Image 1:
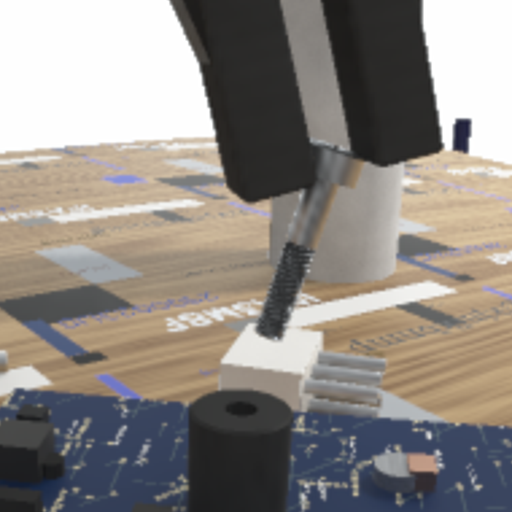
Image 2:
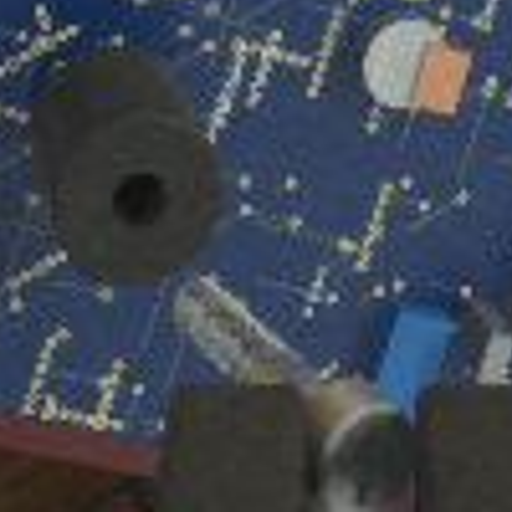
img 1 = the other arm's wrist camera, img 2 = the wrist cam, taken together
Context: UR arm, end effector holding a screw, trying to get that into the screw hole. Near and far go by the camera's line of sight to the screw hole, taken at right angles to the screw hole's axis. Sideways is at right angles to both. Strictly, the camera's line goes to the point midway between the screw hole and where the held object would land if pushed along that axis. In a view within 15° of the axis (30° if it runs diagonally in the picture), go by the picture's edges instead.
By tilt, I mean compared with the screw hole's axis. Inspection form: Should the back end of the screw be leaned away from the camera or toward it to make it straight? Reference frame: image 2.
The back end should be leaned 7° toward the camera.
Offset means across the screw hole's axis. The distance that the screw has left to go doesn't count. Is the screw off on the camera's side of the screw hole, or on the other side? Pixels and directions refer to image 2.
the other side
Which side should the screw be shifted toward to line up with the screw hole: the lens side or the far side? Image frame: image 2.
the lens side
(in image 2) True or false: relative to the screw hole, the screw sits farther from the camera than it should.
True
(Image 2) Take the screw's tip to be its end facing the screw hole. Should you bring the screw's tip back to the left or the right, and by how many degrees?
The right, 15°
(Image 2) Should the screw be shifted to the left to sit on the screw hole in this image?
Yes
